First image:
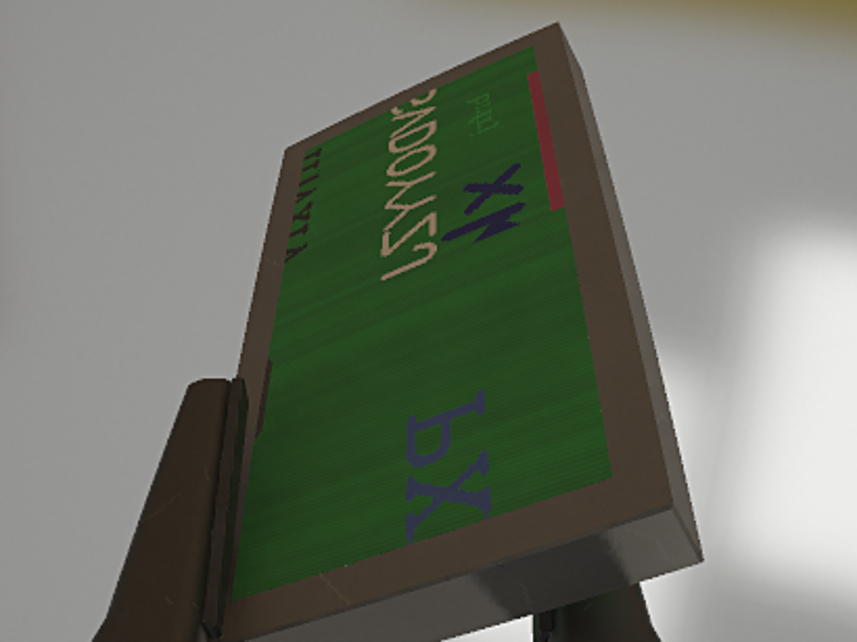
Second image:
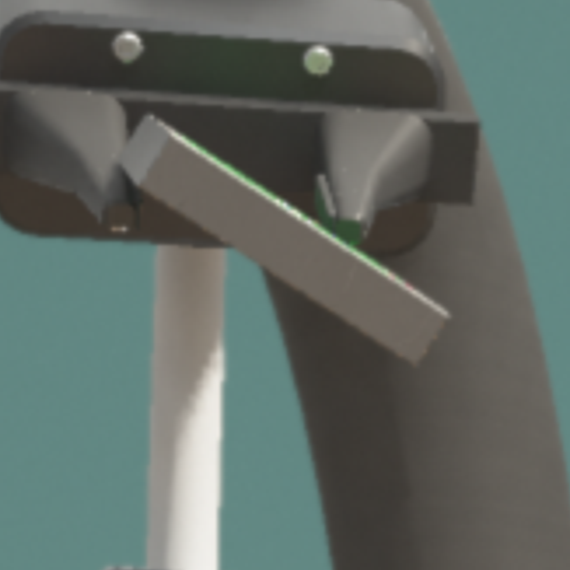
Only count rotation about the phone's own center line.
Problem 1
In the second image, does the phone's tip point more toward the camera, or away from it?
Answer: Toward

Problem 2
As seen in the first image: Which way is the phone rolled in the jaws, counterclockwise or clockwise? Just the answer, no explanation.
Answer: Counterclockwise

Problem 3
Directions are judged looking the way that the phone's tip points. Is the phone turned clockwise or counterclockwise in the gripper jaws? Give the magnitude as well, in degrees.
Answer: 30° counterclockwise

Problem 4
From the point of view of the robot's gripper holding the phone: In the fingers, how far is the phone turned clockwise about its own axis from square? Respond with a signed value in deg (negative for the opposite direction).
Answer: -30
